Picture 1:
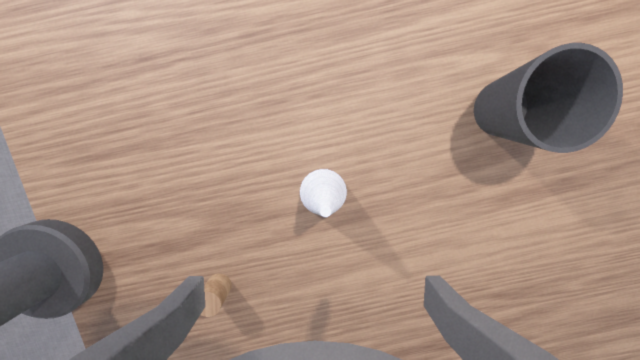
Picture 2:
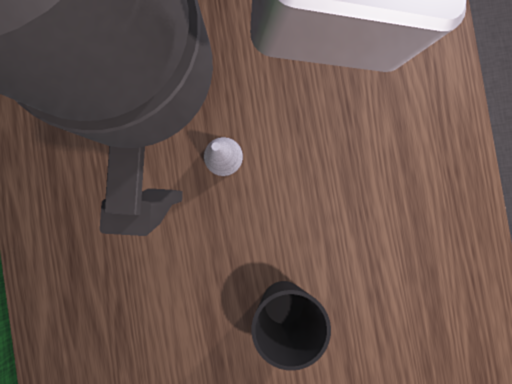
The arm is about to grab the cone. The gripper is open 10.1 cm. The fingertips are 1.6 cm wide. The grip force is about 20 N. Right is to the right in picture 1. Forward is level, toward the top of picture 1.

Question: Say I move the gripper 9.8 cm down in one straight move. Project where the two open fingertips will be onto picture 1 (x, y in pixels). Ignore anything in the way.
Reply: (250, 225) and (379, 225)

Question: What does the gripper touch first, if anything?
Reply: Nothing

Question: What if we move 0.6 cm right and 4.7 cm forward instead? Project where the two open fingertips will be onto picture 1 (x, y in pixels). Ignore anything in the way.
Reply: (212, 192) and (444, 192)

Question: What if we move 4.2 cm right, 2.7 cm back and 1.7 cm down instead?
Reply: (298, 320) and (487, 320)

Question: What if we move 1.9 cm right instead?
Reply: (245, 291) and (464, 291)

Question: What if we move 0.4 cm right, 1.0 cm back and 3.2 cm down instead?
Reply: (234, 278) and (410, 277)
